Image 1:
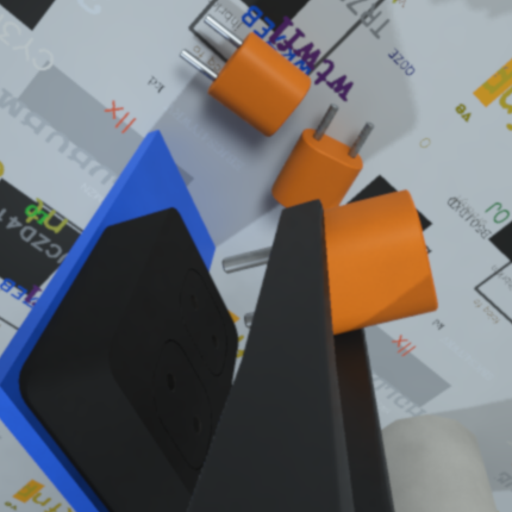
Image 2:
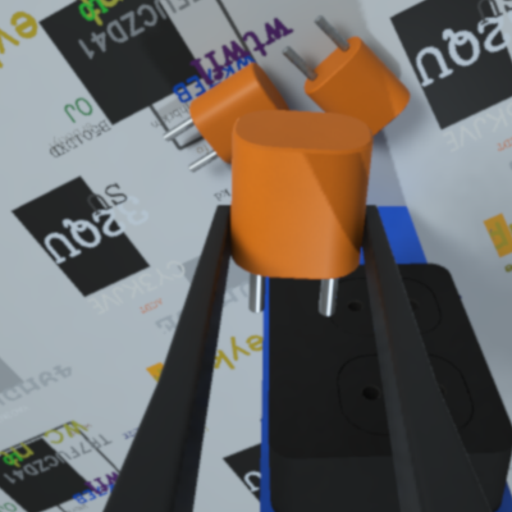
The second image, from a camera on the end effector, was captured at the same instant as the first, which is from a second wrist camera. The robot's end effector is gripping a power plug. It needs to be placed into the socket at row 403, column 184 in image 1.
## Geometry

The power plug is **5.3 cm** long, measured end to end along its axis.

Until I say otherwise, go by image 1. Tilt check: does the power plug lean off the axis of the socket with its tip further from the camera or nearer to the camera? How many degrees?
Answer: 4° nearer
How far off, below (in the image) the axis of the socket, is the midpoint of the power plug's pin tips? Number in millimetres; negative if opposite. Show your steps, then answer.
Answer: Tip at (235, 294), socket at (184, 403)
Gap along the axis ≈ 29.1 mm
Pushed straight in, it lands at (139, 320)
Its miss has a component of 91.7 px toward the top of the picture
Scale that way ≈ 3.47 px/mm
Offset = 91.7 / 3.47 = 26.4 mm
Answer: -26.4
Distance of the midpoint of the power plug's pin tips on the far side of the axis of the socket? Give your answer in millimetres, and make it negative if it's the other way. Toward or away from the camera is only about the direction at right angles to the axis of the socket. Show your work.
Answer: Image 1: tip at (235, 294), socket at (184, 403)
Image 2: tip at (291, 310), socket at (403, 391)
Let g be the gap along the axis, d the offset away from image 1's camera, and s the offset downward in image 1
s ≈ -26.4 mm
In image 1 it looks 18.1 mm out along the axis: 0.91 g + 0.41 d + 0.03 s = 18.1
In image 2 it looks -31.6 mm across the axis (right is positive): 0.4 d + 0.92 s = -31.6
Solving: g = 29.0 mm, d = -18.3 mm
Answer: -18.3
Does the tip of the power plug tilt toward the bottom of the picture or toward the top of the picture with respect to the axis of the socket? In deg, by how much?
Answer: 1° up
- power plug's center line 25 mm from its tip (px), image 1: (322, 273)
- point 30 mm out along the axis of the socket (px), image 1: (277, 380)
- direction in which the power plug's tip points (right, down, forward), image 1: [-0.97, 0.24, 0.08]
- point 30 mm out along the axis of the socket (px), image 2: (411, 309)
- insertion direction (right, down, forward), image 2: [0.00, 0.89, 0.45]
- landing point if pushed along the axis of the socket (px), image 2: (292, 389)
